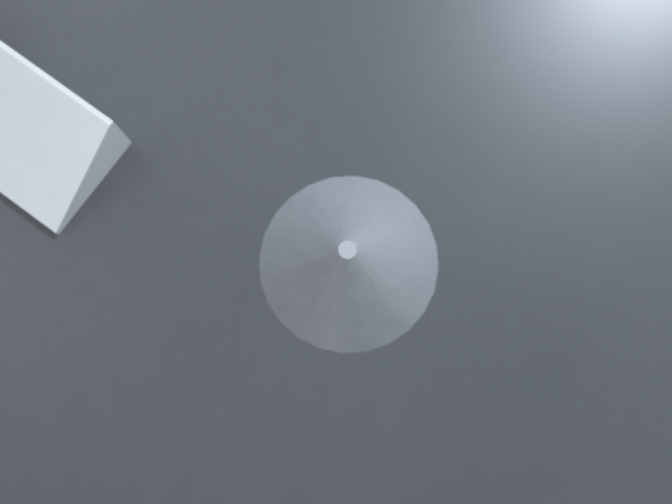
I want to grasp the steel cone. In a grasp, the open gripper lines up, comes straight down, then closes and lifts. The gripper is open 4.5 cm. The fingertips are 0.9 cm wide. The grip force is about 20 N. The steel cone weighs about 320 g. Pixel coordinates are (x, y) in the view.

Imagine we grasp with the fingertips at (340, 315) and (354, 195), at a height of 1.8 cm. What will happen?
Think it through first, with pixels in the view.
Way in: clear.
The fingers overlap it by 1.1 cm from their tips.
They meet a corner or a slope.
That's too steep for friction to hold.
Answer: It slips out of the fingers as they lift.
